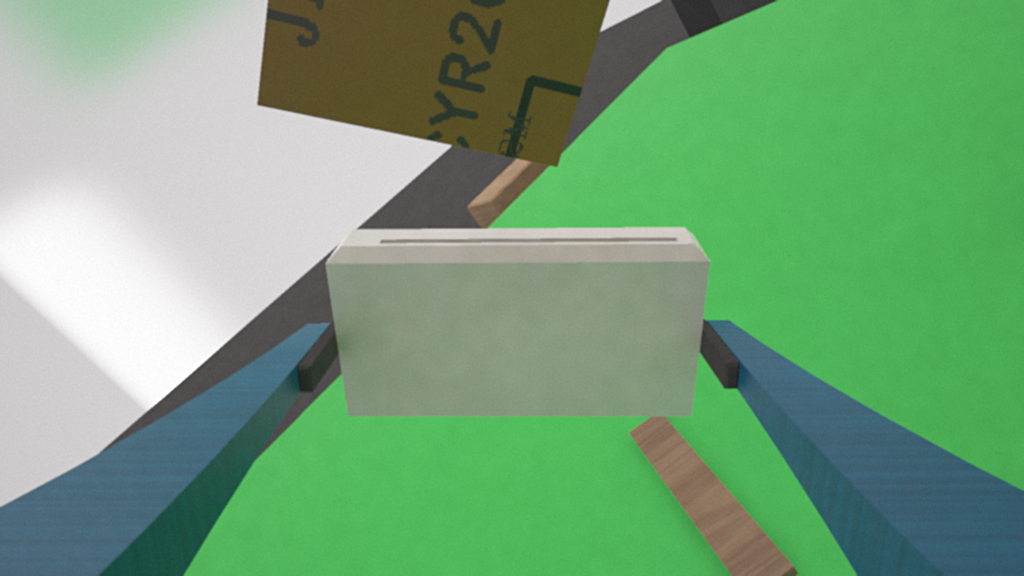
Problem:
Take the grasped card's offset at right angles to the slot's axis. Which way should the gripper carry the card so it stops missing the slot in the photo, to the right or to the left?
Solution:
It should carry it to the right.
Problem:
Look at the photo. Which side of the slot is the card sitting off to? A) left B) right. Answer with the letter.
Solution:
A
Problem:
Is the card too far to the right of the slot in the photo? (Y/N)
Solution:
N
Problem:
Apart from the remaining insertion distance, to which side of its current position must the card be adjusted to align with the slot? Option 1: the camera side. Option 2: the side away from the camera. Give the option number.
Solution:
1
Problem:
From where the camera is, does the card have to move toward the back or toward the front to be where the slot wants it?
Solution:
front
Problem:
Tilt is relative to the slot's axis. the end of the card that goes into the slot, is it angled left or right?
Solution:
left
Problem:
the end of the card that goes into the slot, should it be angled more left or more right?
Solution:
right
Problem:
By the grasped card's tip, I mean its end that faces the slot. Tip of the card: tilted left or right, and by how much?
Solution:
Left by 16°
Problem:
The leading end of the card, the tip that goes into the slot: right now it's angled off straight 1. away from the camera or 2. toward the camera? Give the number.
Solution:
1
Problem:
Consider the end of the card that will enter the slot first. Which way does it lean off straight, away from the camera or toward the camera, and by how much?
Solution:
Away from the camera, 3°
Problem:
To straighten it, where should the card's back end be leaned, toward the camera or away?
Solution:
It should be leaned away from the camera.
